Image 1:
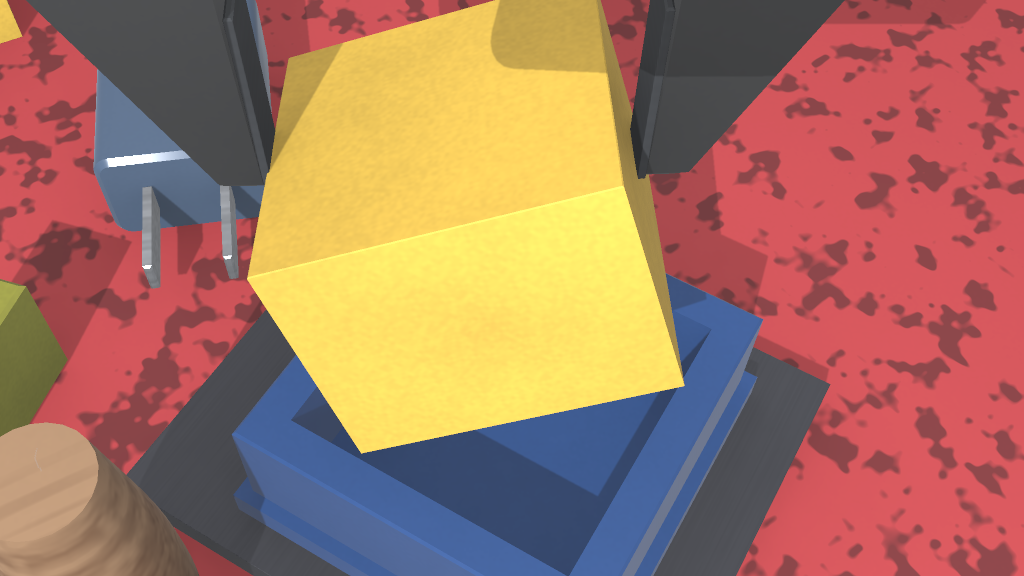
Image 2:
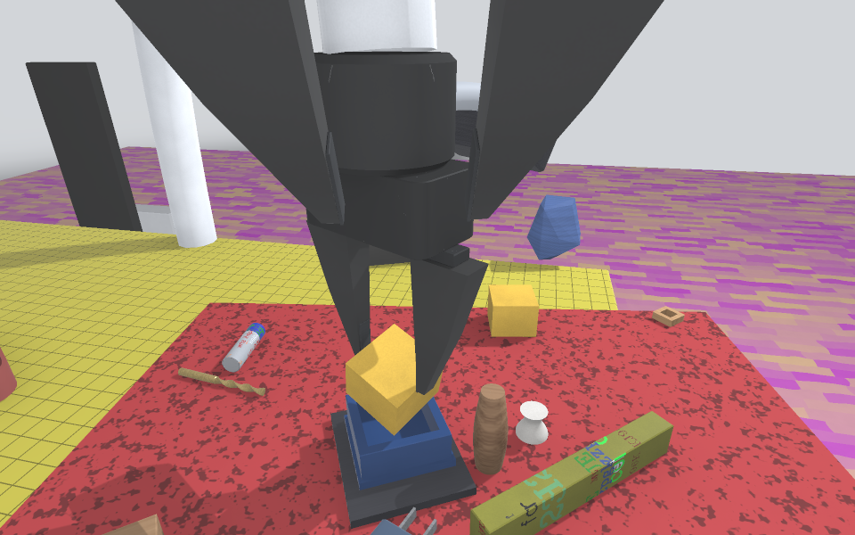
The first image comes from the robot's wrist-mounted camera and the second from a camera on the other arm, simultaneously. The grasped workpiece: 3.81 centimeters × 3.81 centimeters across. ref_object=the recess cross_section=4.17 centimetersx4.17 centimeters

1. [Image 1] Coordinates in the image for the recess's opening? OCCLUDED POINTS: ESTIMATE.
(507, 373)

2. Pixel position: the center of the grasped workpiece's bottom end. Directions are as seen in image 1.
(514, 300)

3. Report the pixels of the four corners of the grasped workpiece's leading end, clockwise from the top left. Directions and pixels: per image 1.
(379, 232), (647, 166), (684, 386), (361, 454)

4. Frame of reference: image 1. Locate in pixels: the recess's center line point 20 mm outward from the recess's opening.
(511, 290)

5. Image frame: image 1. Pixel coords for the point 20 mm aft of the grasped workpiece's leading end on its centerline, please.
(463, 183)

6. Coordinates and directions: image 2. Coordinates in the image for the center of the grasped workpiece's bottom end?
(392, 392)

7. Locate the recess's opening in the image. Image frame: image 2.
(395, 413)

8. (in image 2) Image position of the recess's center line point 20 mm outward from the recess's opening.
(394, 386)

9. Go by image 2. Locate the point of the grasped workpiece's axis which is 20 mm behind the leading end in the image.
(394, 373)

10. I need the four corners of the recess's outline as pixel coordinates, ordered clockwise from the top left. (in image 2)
(355, 398), (419, 385), (439, 429), (367, 446)

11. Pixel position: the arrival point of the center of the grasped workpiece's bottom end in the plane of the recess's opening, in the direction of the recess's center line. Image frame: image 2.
(393, 413)

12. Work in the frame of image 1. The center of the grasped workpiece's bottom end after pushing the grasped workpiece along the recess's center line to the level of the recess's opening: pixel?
(511, 366)

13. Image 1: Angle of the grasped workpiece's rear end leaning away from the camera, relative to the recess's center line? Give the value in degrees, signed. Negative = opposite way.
10

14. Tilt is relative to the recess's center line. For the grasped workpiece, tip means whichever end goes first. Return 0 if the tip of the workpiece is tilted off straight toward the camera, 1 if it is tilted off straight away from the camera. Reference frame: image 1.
0

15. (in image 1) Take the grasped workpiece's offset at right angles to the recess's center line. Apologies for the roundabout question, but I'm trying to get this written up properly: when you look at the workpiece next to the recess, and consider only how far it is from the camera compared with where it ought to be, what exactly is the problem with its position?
It's too far from the camera

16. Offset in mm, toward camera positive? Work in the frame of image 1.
-1.0 mm

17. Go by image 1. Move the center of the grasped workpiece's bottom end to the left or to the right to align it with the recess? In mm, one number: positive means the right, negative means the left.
-0.4

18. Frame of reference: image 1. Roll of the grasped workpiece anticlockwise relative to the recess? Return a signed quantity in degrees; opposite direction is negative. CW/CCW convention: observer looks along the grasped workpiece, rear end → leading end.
33

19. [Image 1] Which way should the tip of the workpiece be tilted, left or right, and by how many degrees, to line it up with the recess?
Left, 18 degrees

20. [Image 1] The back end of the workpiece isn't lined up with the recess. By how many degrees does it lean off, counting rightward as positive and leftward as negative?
-18°

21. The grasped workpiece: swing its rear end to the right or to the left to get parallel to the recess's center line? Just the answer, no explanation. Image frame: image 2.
Left
